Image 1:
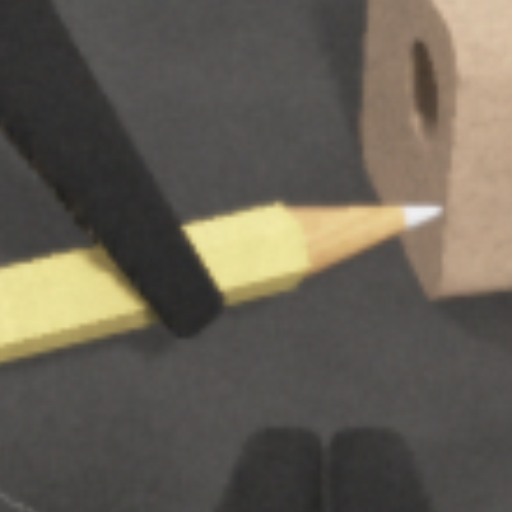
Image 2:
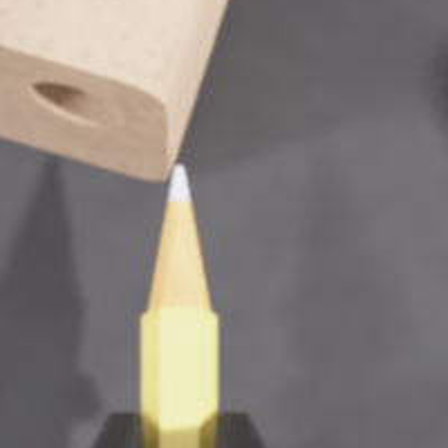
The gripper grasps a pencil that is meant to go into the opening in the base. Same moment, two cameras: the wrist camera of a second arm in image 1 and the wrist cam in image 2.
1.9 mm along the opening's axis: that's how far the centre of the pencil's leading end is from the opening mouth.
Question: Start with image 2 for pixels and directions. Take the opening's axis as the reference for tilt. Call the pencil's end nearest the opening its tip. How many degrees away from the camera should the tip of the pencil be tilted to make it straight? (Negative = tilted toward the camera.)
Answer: -7°
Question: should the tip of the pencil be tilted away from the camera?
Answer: no
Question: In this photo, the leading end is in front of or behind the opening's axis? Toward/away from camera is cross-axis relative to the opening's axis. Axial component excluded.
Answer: Behind
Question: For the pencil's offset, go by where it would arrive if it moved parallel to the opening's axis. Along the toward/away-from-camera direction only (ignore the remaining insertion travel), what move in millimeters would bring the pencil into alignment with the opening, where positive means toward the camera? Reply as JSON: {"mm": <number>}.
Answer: {"mm": 4.5}
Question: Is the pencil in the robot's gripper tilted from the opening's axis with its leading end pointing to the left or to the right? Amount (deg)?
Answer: 16° left
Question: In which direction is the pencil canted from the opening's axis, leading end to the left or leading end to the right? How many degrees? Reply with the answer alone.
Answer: 16° left
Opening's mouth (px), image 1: [422, 93]
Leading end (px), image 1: [437, 209]
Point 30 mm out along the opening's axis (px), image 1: [172, 118]
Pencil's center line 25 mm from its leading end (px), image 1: [249, 255]
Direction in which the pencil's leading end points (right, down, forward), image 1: [0.84, -0.19, 0.50]
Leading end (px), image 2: [179, 167]
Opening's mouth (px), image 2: [77, 105]
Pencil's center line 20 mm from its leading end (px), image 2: [179, 314]
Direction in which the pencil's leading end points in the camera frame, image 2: [0.00, -0.96, 0.27]
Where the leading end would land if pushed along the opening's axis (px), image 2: [183, 154]
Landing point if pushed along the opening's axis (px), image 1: [453, 207]
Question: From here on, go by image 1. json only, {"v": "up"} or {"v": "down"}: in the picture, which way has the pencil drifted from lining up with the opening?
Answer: {"v": "down"}
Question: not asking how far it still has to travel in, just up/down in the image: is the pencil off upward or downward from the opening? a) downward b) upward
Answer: a
